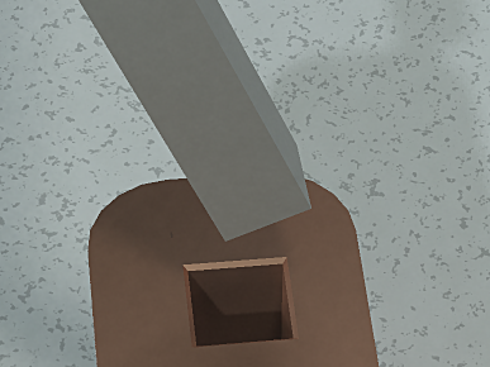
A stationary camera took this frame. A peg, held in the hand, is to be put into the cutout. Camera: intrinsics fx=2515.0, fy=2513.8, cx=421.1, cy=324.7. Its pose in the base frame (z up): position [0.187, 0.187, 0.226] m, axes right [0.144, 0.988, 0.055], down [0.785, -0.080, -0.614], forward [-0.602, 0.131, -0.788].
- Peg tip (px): (261, 192)
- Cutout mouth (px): (240, 301)
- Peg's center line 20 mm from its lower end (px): (170, 36)
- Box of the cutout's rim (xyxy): [187, 260, 293, 343]
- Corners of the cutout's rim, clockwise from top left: (187, 268), (282, 260), (293, 335), (196, 343)
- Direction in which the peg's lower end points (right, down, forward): [0.32, 0.59, 0.74]
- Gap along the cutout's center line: 13 mm
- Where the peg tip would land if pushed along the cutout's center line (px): (260, 284)

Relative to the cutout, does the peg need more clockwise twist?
Yes.

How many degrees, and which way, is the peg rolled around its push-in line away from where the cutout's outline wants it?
3.2° counterclockwise.

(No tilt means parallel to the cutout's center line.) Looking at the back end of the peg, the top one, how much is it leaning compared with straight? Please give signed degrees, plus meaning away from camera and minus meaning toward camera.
+1.5°

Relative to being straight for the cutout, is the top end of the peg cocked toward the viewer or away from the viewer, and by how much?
Away from the viewer, 1.5°

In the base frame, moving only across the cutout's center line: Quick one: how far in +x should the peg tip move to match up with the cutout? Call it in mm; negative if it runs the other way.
2

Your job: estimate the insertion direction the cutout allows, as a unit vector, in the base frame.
[0.00, 0.00, -1.00]

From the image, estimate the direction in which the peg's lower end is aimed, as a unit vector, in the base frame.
[0.06, 0.36, -0.93]

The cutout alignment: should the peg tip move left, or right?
Left

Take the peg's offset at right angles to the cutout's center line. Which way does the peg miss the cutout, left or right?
right

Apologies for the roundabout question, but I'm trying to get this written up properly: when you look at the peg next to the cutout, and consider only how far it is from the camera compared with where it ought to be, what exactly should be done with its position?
Move it closer to the camera

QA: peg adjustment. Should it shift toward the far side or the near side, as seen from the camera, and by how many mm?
Near side, 2 mm

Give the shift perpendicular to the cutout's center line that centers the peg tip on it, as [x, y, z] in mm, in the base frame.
[1.8, -2.1, 0.0]

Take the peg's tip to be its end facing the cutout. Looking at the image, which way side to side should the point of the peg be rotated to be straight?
Left

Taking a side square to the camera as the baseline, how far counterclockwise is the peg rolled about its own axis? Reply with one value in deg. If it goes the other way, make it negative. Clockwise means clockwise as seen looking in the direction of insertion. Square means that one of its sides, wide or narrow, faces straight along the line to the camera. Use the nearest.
-12.7
